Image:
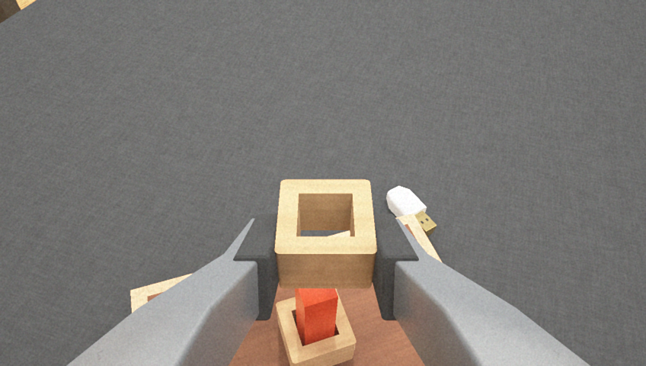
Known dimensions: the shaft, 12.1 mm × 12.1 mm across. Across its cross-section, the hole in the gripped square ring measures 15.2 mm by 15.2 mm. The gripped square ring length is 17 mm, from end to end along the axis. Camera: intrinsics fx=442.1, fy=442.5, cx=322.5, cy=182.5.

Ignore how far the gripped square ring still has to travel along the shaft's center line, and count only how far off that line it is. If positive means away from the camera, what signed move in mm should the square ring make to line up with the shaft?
+1.8 mm
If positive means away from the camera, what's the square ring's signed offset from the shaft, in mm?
-1.8 mm
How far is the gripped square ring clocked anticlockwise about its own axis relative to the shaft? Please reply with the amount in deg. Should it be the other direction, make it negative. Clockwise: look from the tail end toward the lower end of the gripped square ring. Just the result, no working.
-19
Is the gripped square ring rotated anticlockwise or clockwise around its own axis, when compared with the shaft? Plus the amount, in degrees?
clockwise, 19 degrees
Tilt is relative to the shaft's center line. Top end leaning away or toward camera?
away
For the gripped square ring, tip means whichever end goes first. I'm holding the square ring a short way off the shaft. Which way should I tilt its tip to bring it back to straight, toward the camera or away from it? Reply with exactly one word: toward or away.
away
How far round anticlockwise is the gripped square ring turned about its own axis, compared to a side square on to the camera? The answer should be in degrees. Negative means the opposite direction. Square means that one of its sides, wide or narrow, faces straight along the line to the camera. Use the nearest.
1
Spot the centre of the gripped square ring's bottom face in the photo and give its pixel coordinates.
[325, 250]
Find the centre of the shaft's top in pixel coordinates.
[315, 286]
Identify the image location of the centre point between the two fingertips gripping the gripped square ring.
[325, 238]
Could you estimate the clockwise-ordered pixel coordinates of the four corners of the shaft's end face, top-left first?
[294, 276], [326, 266], [338, 296], [304, 307]
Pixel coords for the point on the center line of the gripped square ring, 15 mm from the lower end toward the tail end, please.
[325, 218]
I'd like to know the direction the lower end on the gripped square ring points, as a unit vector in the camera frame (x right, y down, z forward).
[0.00, 0.69, 0.72]
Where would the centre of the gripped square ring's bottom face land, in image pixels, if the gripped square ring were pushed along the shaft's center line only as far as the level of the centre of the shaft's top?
[323, 291]
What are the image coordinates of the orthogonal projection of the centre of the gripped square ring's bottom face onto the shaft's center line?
[317, 245]
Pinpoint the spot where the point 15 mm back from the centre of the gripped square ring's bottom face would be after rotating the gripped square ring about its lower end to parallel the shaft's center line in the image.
[326, 221]
